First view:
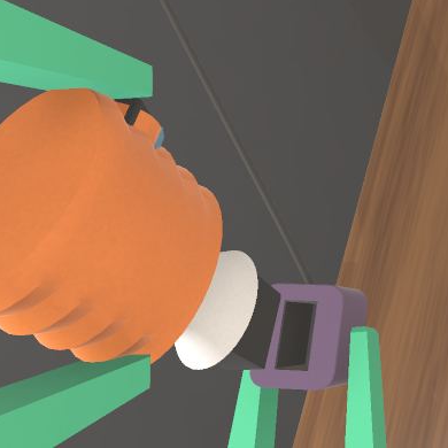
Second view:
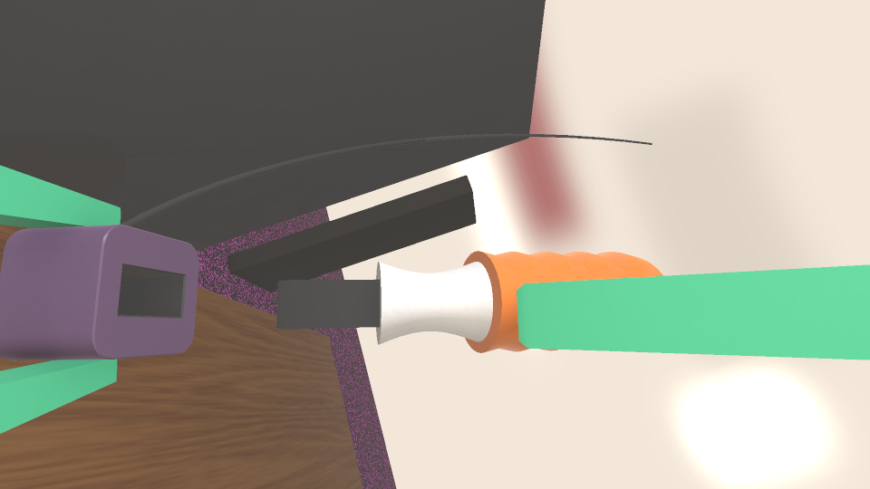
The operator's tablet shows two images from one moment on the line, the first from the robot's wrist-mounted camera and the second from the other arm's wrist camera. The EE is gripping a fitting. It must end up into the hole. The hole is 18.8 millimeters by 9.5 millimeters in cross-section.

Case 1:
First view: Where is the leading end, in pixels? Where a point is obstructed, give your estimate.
[256, 332]
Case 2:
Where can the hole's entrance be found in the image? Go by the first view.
[296, 334]
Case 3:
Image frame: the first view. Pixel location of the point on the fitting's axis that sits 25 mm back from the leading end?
[203, 298]
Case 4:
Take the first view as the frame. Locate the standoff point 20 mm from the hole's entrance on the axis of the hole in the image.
[261, 335]
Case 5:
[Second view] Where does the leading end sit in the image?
[284, 303]
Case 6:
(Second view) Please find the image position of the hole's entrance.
[155, 293]
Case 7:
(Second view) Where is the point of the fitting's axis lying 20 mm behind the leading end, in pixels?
[380, 302]
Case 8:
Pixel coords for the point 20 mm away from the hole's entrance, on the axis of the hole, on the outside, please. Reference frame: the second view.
[243, 290]
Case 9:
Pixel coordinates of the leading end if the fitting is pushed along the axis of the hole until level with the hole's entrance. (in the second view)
[157, 306]
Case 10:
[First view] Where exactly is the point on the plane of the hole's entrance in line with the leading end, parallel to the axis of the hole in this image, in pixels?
[306, 331]
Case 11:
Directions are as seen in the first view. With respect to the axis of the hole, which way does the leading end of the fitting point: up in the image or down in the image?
down
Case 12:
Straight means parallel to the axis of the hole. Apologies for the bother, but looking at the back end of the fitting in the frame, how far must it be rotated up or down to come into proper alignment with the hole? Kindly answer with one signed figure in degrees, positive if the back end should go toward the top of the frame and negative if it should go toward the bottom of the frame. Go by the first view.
-16°
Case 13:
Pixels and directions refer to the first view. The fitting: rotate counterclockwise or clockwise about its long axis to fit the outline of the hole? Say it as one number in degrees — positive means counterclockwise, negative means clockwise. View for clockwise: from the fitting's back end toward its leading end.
-4
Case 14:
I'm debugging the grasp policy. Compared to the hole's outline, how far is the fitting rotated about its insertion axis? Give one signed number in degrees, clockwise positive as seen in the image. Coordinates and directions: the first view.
-4°
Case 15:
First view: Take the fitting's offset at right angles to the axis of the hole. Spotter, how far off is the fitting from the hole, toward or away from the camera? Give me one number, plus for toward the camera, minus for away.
+3 mm
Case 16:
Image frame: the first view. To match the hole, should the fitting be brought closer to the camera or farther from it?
Farther
